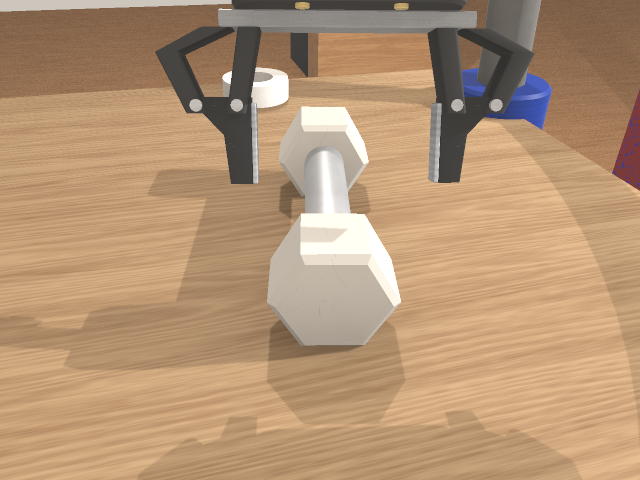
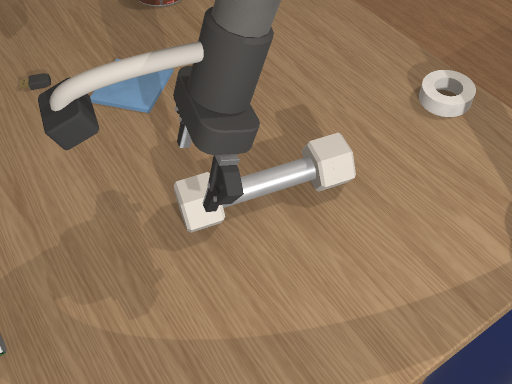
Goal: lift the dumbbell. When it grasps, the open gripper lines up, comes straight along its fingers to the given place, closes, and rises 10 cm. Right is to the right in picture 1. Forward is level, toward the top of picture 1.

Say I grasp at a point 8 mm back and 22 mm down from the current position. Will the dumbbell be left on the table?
Yes
